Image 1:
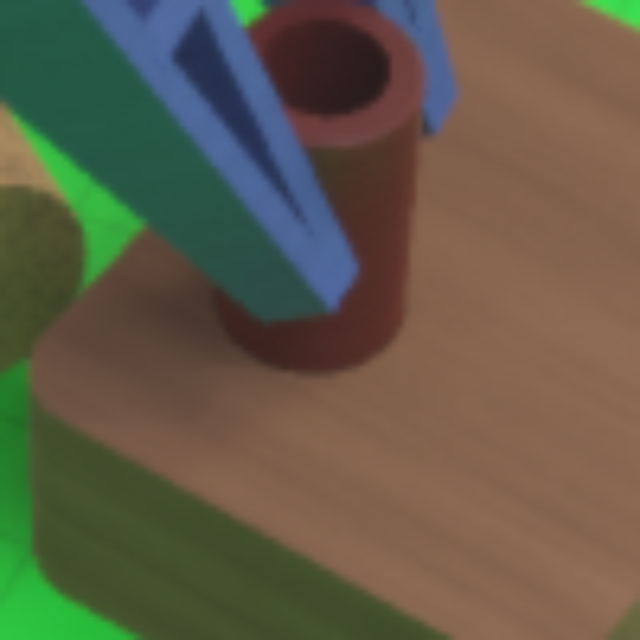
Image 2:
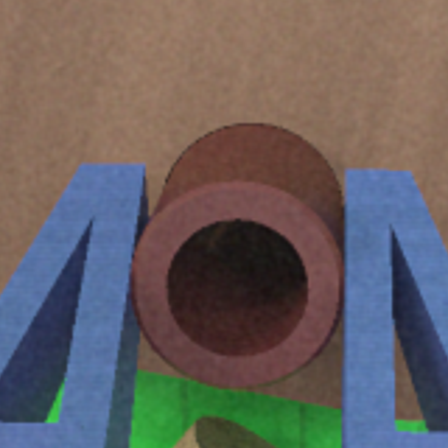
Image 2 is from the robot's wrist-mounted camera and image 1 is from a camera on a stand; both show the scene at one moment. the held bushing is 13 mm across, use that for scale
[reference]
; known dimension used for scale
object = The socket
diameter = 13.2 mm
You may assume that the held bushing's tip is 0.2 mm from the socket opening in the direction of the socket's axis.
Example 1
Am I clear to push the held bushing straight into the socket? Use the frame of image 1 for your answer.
Yes. It's lined up and straight, so guide it straight in.
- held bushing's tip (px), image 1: (311, 299)
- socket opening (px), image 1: (310, 300)
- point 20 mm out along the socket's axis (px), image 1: (323, 81)
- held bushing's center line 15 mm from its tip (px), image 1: (320, 136)
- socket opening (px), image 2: (252, 213)
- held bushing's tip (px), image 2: (252, 213)
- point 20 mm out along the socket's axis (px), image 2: (238, 284)
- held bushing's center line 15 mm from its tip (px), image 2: (242, 264)
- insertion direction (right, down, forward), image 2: [0.01, -0.22, 0.98]
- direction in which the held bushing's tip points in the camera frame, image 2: [0.01, -0.22, 0.98]
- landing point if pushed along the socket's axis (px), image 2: (252, 213)
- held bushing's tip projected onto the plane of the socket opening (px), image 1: (310, 301)

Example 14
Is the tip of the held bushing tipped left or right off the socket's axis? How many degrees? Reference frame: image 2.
0°
